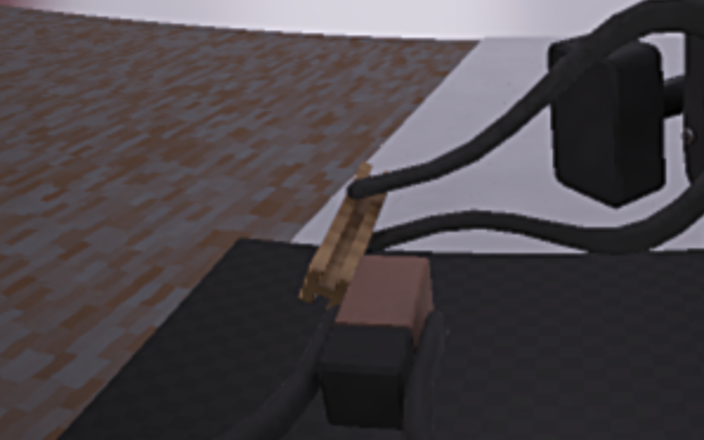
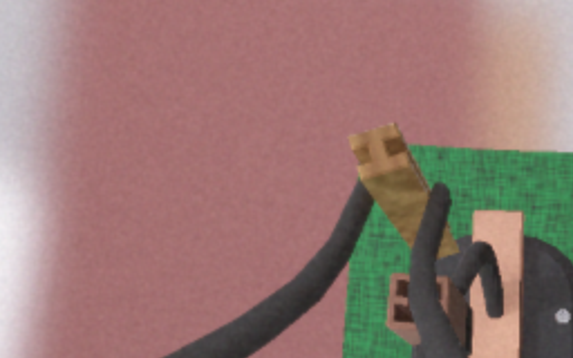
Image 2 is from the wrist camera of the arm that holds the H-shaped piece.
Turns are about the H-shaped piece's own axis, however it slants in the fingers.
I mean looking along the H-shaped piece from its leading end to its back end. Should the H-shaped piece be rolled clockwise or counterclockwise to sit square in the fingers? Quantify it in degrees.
Counterclockwise, 22.9°

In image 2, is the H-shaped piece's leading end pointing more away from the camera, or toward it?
Away

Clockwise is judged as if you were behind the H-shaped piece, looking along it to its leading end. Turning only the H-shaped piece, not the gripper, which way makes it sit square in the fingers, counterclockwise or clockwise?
Clockwise
